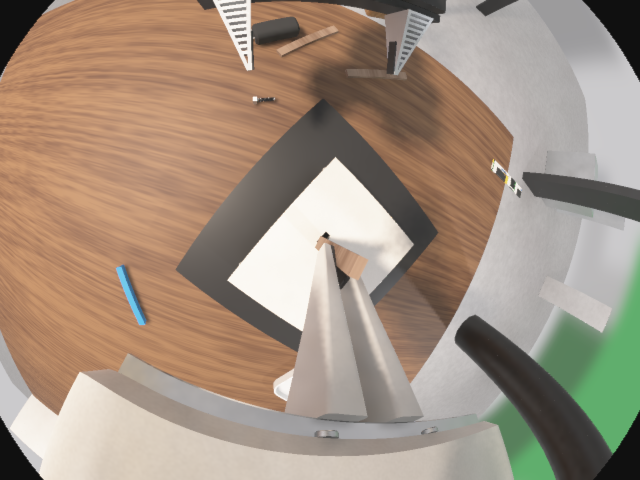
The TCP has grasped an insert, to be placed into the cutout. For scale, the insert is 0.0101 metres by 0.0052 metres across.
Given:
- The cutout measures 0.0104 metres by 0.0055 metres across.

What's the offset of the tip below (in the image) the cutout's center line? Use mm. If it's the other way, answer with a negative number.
3.2
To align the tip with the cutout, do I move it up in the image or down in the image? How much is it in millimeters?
up, 3.2 mm
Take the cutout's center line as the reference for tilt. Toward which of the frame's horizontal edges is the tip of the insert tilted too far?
Toward the bottom edge
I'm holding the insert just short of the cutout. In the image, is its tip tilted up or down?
Down
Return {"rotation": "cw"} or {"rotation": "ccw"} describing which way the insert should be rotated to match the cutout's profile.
{"rotation": "cw"}
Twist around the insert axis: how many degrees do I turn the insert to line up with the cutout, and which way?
15°, clockwise
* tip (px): (320, 243)
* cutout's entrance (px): (323, 238)
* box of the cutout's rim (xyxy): [316, 231, 331, 245]
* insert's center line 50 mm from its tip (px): (339, 255)
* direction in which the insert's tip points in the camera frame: [-0.20, -0.15, 0.97]
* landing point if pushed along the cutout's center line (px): (320, 242)
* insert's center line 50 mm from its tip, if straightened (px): (339, 266)
